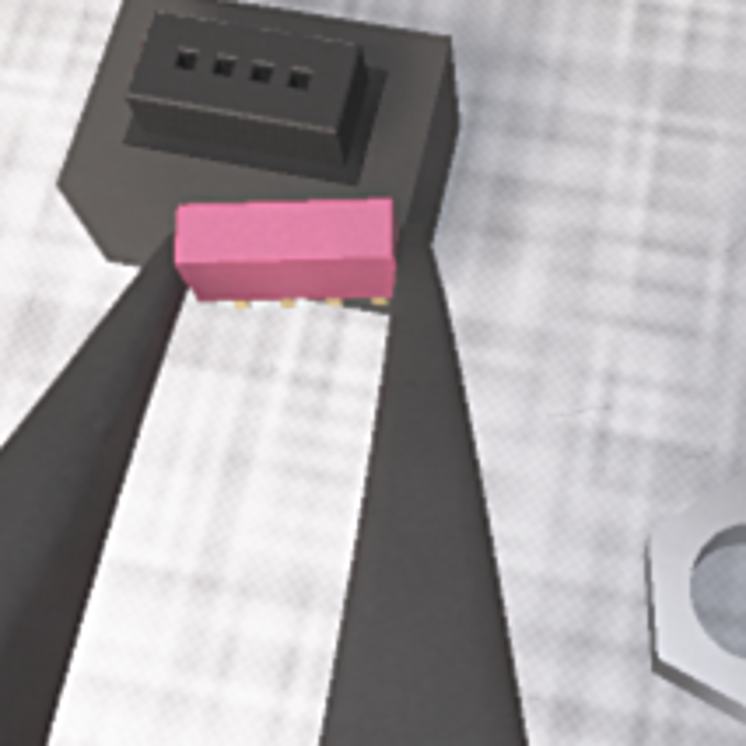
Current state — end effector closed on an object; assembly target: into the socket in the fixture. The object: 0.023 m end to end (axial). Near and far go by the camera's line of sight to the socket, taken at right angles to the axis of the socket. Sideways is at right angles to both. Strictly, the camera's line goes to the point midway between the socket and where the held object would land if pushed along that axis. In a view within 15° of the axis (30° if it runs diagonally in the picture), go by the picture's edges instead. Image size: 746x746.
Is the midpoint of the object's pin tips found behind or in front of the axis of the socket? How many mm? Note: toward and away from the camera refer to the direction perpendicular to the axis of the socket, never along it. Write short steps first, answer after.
Lower end at (312, 300), socket at (242, 68)
Gap along the axis ≈ 13.6 mm
Pushed straight in, it lands at (326, 339)
Its miss has a component of 282.7 px toward the viewer
Scale that way ≈ 7.36 px/mm
Offset = 282.7 / 7.36 = 38.4 mm
Final answer: In front, 38.4 mm
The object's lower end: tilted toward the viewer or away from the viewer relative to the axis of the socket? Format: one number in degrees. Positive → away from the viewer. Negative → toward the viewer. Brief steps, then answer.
If it were straight, the object would be seen about 21° from end-on
It's seen about 19° from end-on
Its top leans 21 - 19 = 2° toward the viewer, so its lower end points away from the viewer
Final answer: 2
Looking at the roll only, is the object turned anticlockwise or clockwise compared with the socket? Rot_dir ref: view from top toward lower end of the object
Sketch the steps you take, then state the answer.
Across its lower end, its midline runs from (236, 302) to (387, 298)
Matched to the socket, that would run from (239, 286) to (385, 315)
So it's rolled about 13° anticlockwise
Final answer: Anticlockwise
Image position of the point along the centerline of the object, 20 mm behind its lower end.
(288, 239)
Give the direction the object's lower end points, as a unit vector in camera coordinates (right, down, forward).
[0.04, 0.45, 0.89]
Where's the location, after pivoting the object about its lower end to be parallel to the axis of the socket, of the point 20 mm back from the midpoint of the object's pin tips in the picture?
(286, 232)
